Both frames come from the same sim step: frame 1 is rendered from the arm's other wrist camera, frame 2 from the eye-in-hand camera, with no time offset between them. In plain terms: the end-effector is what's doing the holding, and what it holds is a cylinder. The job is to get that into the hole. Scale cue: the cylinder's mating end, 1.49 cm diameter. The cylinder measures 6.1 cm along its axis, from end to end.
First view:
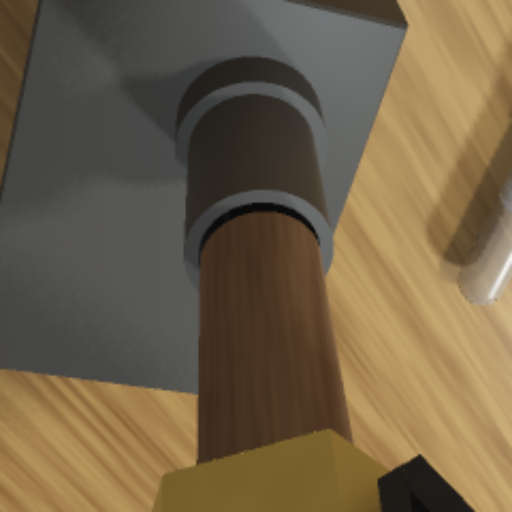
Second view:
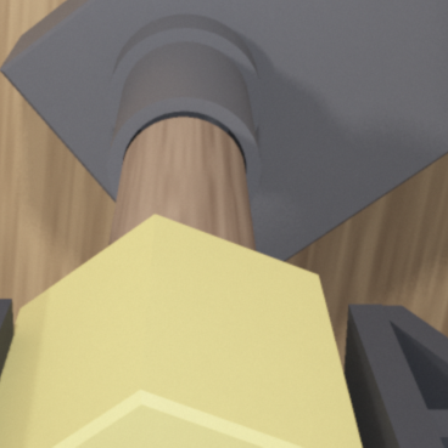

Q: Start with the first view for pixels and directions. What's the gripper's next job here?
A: It's lined up and straight, so slide it straight in.
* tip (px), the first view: [261, 262]
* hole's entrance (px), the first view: [259, 253]
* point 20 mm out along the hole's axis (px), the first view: [268, 371]
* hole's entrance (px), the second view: [184, 169]
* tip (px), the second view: [183, 174]
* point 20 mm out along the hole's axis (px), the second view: [183, 246]
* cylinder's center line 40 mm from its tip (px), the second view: [179, 374]
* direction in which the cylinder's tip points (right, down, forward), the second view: [0.02, -0.31, 0.95]
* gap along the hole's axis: 1.8 mm
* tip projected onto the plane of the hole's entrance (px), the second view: [183, 169]
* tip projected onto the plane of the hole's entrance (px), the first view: [260, 253]
